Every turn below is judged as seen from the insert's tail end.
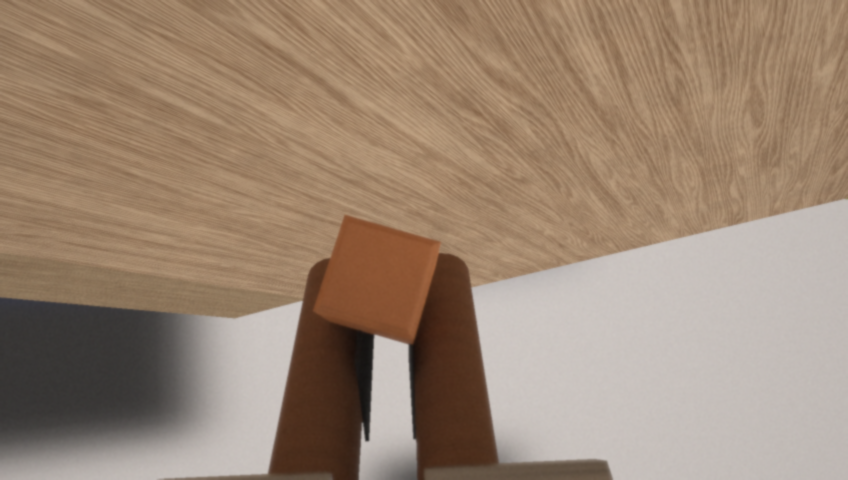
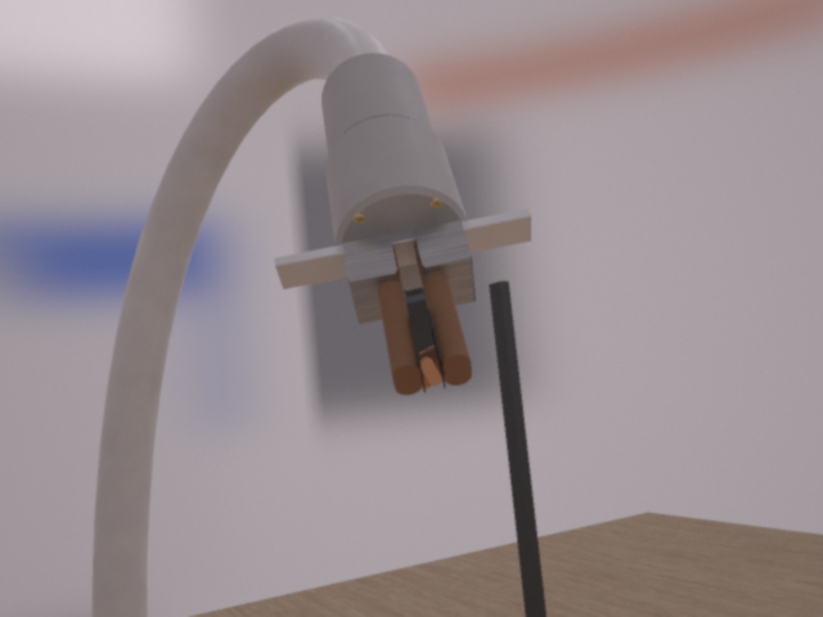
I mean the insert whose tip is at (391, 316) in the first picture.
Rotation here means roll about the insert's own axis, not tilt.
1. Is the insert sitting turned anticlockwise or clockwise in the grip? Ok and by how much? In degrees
18.5° clockwise
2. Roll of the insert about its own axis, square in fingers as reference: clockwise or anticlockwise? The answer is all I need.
clockwise
